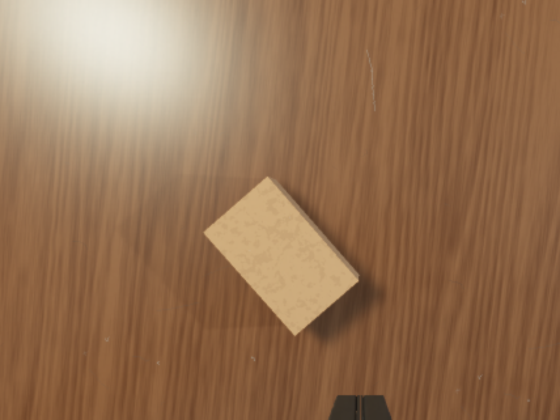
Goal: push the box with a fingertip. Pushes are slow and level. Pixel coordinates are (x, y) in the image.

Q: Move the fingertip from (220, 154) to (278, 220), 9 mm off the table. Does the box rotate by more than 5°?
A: Yes
